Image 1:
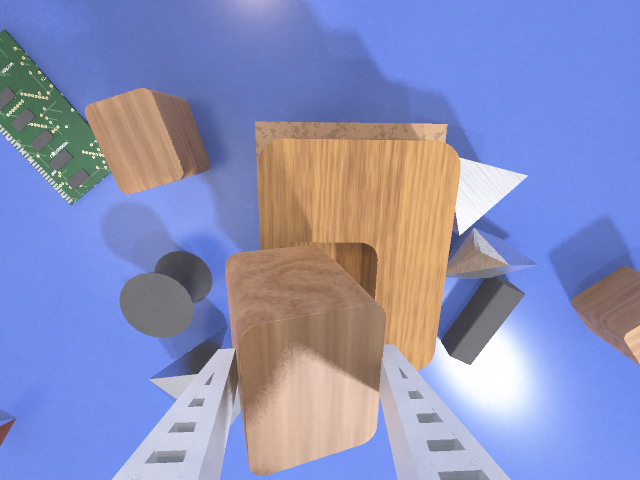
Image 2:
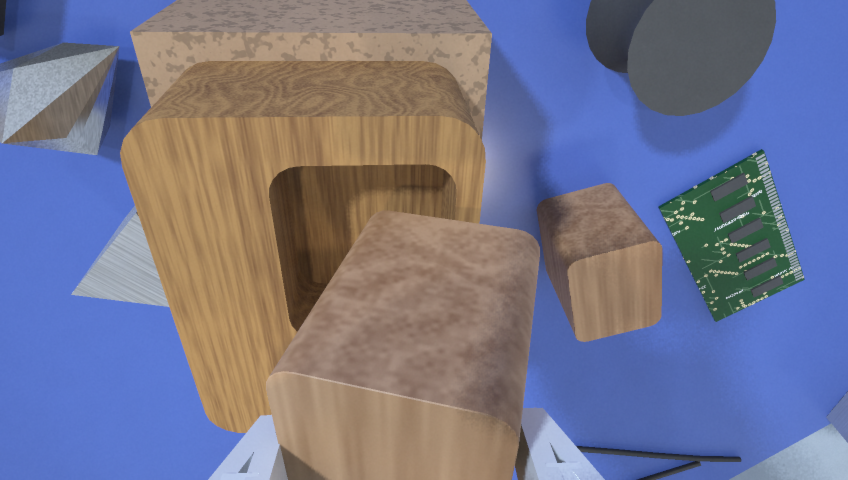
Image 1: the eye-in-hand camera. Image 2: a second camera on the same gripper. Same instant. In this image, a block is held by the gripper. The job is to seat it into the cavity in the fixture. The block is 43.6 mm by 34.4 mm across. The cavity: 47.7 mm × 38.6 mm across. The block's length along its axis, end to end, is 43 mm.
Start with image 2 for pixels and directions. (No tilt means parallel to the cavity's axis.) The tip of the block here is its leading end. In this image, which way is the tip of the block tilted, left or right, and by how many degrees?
Right, 19 degrees

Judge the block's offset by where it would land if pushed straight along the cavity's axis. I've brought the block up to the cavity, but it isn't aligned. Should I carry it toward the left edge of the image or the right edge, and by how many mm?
The left edge, 16.6 mm

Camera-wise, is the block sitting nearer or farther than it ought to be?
farther

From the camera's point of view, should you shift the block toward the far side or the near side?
The near side

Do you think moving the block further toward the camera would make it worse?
No

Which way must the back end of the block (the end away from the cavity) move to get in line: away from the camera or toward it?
Away from the camera
